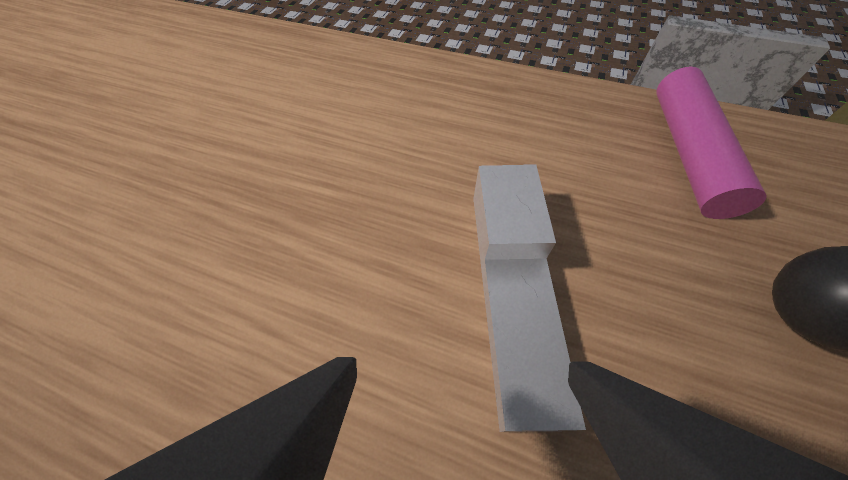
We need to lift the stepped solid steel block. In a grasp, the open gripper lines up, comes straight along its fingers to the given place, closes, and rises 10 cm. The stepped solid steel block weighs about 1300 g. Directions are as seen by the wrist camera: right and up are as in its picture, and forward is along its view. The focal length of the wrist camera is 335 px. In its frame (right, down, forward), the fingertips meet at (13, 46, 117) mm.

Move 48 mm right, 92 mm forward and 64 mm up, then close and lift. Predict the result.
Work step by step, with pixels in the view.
Open fingertips: (461, 210) and (580, 211)
Their height above the table: 45 mm
Way in: clear.
Between the pads: nothing. They close 6 mm short of it.
Answer: The fingers miss it, and close on air.

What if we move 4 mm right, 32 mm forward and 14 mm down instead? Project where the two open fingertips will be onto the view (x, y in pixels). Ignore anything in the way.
(379, 372) and (546, 375)

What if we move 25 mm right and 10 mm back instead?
(427, 380) and (660, 385)
